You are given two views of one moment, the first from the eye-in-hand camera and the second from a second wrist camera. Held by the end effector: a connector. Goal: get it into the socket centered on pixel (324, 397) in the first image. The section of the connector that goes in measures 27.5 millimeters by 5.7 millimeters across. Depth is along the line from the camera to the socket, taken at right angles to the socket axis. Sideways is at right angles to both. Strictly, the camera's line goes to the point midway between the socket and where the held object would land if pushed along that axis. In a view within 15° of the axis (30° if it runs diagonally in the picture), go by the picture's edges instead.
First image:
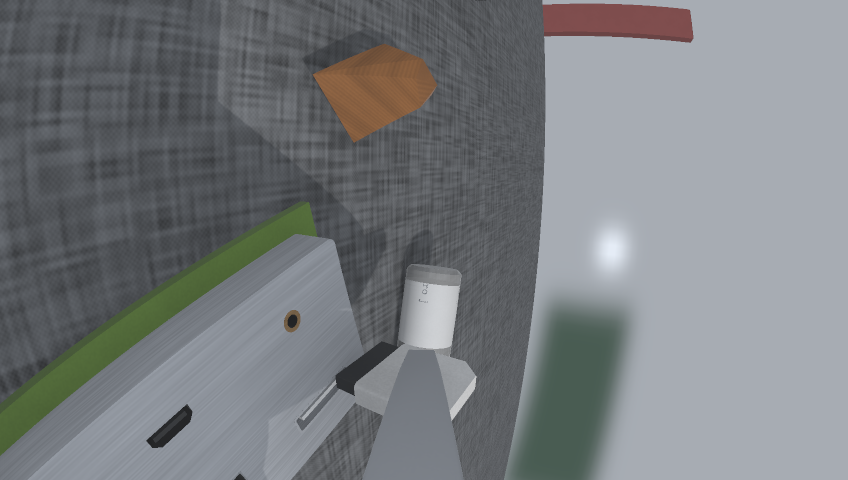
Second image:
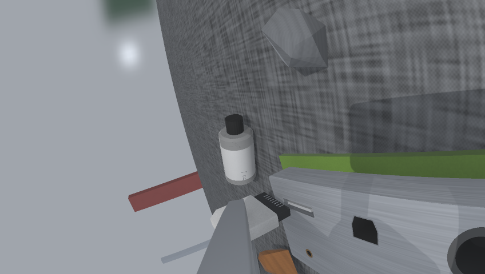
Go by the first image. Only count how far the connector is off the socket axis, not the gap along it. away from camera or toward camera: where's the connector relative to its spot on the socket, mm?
away from camera, 9.8 mm

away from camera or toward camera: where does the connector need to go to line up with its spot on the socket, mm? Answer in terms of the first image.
toward camera, 9.8 mm

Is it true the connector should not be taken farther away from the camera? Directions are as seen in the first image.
Yes

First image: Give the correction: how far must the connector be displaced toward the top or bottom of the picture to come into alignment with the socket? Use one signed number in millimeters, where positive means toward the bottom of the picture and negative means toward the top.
+16.5 mm

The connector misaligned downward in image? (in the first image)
No

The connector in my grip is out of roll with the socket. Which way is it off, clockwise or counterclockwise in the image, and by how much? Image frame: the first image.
Clockwise, by 13°.

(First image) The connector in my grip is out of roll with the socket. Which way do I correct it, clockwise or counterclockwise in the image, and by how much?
Counterclockwise, by 13°.

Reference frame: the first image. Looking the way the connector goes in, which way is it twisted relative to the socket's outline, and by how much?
Clockwise, 13°

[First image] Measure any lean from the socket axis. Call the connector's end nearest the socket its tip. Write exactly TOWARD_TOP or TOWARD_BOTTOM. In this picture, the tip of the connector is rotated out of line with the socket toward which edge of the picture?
TOWARD_TOP

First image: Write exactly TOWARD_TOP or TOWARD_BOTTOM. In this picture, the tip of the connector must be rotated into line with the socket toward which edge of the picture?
TOWARD_BOTTOM
